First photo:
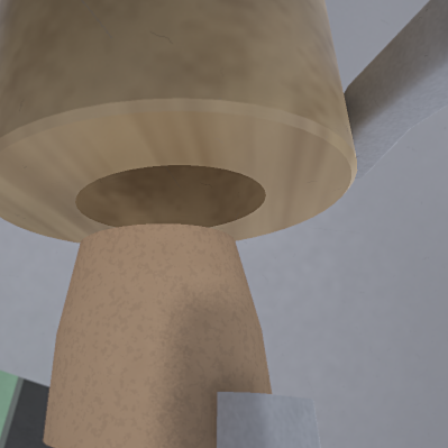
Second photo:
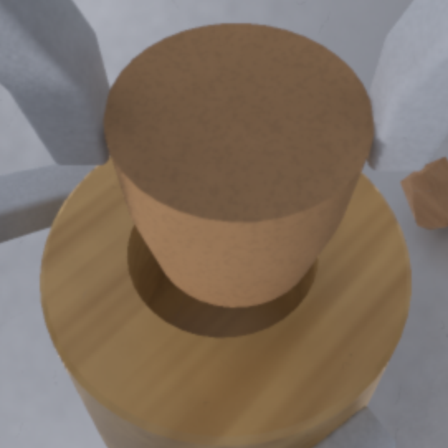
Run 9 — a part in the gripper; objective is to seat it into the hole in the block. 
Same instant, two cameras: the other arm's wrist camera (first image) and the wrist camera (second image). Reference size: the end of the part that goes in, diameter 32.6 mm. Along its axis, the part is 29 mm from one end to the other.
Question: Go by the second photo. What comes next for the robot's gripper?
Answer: Shift the part 2.0 mm to the left and 1.6 mm further from the camera. Then slide it straight in.
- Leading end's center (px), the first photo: (157, 246)
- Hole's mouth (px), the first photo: (170, 204)
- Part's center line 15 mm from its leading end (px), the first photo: (159, 336)
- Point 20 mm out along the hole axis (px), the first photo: (174, 321)
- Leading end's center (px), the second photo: (234, 233)
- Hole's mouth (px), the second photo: (223, 248)
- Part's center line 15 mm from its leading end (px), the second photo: (236, 176)
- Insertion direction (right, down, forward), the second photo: [0.00, 0.61, 0.80]
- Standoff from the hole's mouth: 7.3 mm
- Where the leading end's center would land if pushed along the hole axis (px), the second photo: (234, 256)
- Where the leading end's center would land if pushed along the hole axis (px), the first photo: (156, 206)
